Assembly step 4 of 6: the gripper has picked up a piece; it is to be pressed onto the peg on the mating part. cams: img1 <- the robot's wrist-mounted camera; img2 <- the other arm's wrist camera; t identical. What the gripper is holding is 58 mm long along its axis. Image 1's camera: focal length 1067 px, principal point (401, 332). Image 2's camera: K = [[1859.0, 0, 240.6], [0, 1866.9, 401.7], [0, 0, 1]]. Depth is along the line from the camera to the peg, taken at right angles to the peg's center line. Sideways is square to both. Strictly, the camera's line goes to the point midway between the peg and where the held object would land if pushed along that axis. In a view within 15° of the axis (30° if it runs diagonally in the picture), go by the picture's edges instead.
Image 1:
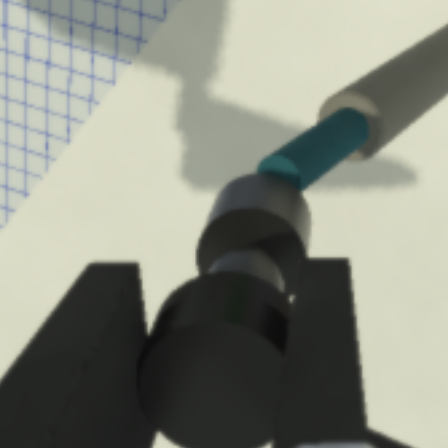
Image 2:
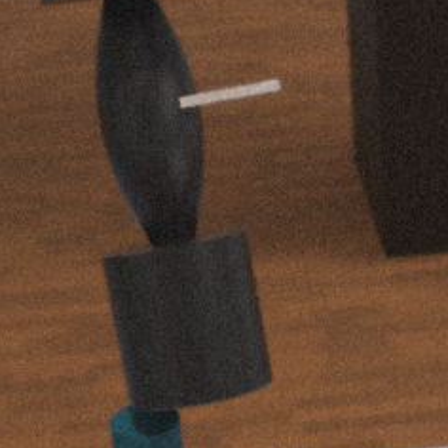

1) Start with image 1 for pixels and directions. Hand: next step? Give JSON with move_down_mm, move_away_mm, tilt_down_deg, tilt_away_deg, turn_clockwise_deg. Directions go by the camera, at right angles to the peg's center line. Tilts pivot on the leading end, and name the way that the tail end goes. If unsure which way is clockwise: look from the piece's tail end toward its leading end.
{"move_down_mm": -3.9, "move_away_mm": -5.6, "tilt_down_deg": -12, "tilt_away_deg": 17, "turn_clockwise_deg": 0}
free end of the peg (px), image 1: (277, 179)
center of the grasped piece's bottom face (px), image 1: (261, 221)
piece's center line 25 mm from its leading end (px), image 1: (246, 280)
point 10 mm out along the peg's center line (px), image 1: (250, 198)
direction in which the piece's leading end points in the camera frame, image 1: [-0.03, -0.43, 0.90]
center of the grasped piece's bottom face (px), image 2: (201, 394)
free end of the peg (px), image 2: (144, 419)
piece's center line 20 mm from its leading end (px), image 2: (169, 218)
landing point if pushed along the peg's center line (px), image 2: (204, 416)
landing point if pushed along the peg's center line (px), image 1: (269, 215)
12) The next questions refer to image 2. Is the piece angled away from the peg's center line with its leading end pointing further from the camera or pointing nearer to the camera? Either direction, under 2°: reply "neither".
nearer
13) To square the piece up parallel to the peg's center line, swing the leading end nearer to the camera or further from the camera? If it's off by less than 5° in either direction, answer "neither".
further
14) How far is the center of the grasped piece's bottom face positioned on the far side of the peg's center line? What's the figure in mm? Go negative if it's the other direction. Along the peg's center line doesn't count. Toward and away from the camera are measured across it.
-0.8
